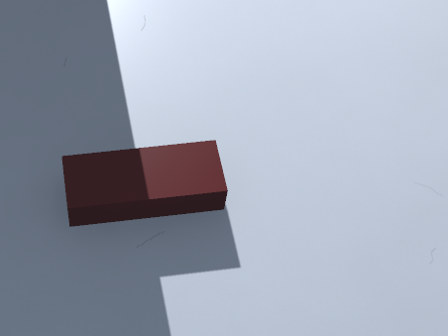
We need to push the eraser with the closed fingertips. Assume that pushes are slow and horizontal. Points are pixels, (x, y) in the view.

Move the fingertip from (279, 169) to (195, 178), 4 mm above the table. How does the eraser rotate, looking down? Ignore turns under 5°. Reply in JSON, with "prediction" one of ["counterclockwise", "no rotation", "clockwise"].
{"prediction": "no rotation"}
